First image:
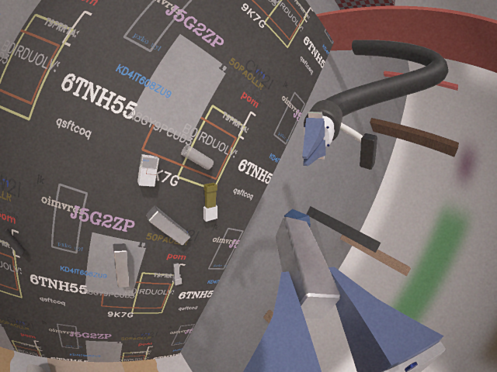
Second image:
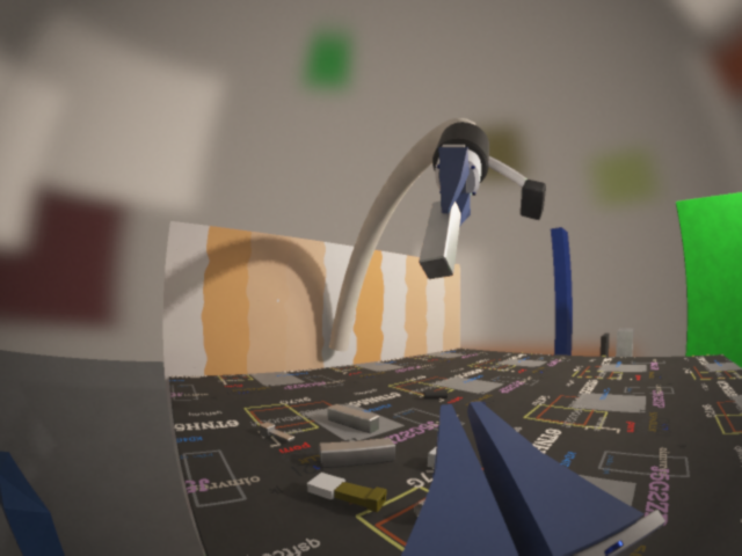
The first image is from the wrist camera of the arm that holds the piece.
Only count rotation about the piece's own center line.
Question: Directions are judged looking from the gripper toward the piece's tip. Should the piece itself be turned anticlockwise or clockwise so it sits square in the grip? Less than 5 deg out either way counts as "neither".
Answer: anticlockwise
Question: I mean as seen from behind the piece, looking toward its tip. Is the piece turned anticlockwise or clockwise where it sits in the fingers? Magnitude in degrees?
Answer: clockwise, 17 deg
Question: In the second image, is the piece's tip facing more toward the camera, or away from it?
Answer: toward
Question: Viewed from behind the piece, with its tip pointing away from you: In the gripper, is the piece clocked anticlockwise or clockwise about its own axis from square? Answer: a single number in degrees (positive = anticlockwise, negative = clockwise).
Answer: -17
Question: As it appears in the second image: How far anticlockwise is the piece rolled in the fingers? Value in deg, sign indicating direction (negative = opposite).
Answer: 17
